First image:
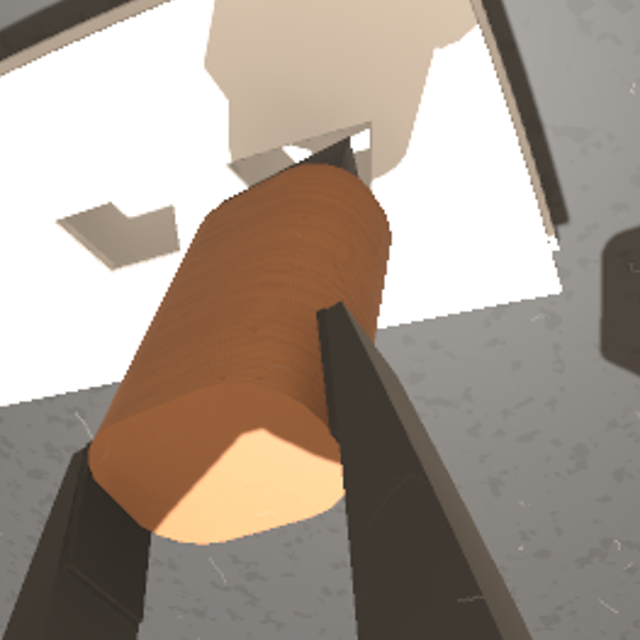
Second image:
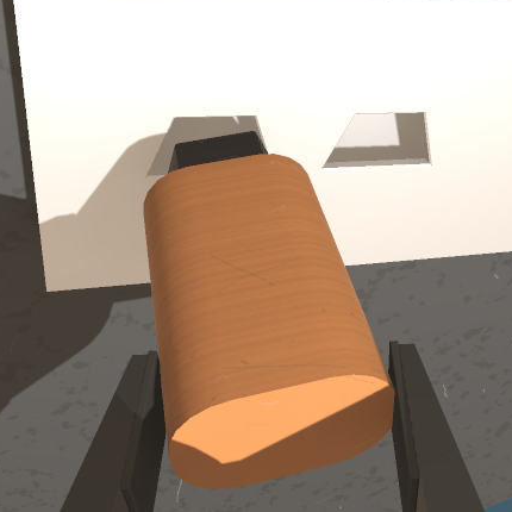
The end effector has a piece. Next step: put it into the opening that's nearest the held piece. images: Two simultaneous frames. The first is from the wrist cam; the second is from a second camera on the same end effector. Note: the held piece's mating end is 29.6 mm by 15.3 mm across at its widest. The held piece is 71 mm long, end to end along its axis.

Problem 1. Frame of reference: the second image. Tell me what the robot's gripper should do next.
Twist the piece 10° clockwise, as seen from its tail end. Then guide it straight in.
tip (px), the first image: [305, 198]
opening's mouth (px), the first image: [311, 178]
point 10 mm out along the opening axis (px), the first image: [302, 205]
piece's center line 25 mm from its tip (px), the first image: [281, 271]
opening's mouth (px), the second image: [213, 146]
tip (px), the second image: [218, 162]
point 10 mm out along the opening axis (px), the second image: [220, 171]
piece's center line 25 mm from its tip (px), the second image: [236, 235]
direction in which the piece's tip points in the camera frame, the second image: [-0.24, -0.63, 0.74]
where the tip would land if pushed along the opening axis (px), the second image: [213, 145]
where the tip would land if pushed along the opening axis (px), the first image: [312, 180]

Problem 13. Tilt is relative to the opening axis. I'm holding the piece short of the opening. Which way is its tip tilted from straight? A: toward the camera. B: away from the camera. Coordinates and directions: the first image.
B

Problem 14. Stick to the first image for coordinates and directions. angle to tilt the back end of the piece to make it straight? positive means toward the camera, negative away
-2°
